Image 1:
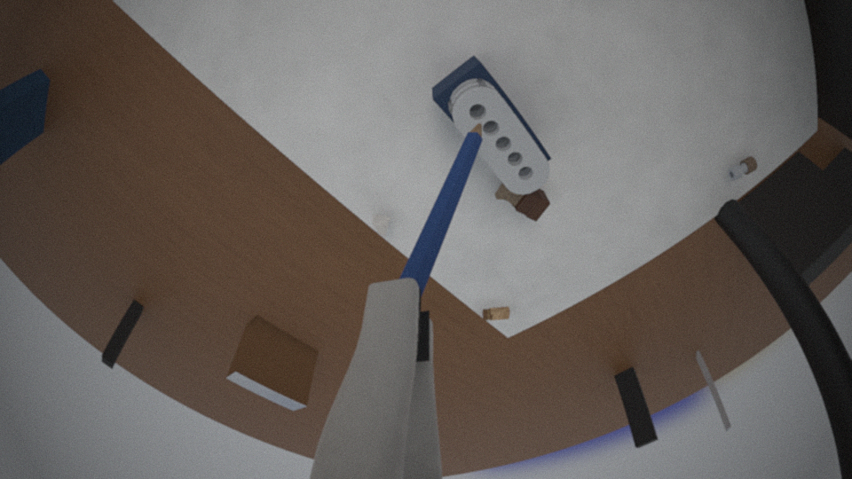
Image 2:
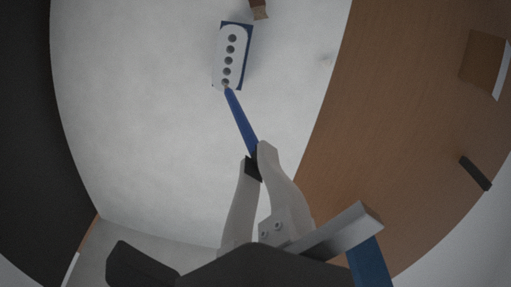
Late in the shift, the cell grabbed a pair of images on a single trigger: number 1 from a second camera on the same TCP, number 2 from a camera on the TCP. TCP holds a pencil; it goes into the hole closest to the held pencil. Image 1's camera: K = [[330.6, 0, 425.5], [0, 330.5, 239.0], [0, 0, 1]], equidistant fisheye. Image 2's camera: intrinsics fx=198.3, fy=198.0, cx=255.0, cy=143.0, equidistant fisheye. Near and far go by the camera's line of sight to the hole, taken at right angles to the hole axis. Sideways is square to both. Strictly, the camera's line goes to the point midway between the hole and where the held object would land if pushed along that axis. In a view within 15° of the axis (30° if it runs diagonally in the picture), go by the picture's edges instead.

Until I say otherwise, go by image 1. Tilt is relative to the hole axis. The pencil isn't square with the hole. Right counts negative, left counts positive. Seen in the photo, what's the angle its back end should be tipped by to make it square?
-20°
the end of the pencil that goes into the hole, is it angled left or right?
right
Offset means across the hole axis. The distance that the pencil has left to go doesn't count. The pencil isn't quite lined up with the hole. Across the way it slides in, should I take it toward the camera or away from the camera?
toward
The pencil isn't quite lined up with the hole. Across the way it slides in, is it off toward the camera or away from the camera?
away
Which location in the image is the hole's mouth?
x=477, y=112
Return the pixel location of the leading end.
x=481, y=121
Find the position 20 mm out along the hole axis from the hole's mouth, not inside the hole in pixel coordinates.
x=482, y=121
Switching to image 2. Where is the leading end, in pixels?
x=224, y=83
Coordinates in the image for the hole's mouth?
x=225, y=82
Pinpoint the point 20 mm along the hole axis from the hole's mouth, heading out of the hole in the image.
x=222, y=86
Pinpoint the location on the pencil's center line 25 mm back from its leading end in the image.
x=228, y=92
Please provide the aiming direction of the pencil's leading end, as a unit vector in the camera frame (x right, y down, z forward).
[-0.31, -0.63, 0.71]
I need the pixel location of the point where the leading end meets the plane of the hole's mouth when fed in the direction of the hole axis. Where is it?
x=226, y=81
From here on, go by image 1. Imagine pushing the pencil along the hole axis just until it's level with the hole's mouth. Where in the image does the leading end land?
x=478, y=114
